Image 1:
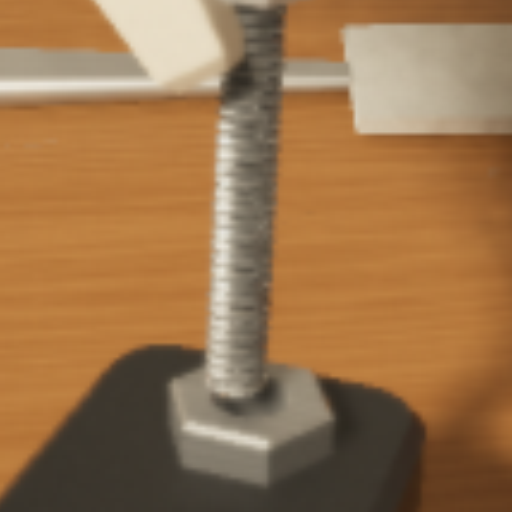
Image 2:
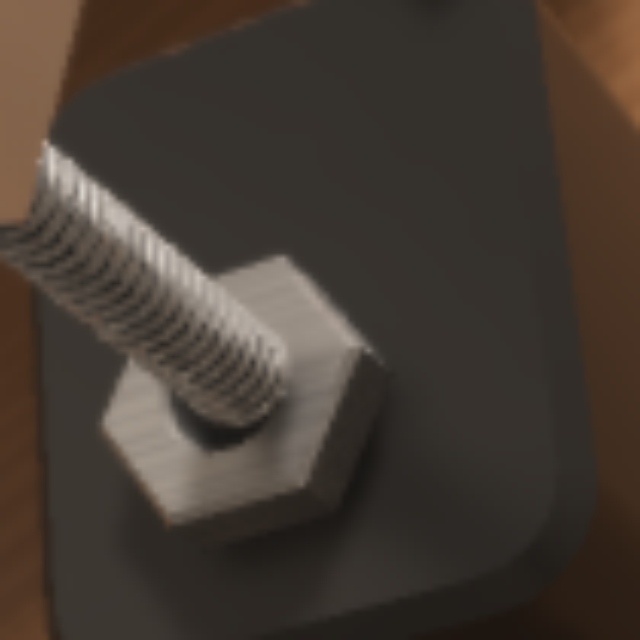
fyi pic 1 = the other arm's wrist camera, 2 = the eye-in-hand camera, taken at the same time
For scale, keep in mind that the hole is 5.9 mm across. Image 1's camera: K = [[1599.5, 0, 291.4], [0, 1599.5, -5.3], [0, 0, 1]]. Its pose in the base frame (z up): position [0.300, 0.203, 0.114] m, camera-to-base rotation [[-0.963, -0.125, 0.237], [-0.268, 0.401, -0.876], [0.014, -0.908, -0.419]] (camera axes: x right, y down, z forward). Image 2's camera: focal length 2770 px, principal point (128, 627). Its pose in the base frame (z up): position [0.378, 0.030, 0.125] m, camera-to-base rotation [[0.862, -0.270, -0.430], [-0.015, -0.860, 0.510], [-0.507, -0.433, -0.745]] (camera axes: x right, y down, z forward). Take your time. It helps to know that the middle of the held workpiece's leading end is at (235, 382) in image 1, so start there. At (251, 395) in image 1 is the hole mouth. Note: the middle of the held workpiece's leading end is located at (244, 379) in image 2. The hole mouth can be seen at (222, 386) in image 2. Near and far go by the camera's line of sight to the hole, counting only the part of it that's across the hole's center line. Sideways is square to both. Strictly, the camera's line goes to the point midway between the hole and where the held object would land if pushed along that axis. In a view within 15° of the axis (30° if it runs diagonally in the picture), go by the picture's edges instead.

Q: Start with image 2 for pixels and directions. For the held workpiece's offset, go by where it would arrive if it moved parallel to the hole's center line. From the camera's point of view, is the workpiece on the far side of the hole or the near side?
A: The near side

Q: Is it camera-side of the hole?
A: Yes.

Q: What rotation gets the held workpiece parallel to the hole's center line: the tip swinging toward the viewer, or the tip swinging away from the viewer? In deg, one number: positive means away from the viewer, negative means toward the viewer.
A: 0

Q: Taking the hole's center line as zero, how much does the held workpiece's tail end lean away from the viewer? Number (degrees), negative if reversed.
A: 0
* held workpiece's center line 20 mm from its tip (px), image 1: (247, 151)
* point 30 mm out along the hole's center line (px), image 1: (270, 40)
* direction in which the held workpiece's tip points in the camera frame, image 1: [-0.06, 0.95, 0.30]
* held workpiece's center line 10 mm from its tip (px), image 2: (134, 289)
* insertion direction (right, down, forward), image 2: [0.50, 0.31, 0.81]
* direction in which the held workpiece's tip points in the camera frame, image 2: [0.50, 0.31, 0.81]
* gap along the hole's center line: 0.7 mm
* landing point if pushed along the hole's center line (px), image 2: (251, 384)
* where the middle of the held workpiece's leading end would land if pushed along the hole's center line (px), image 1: (235, 389)
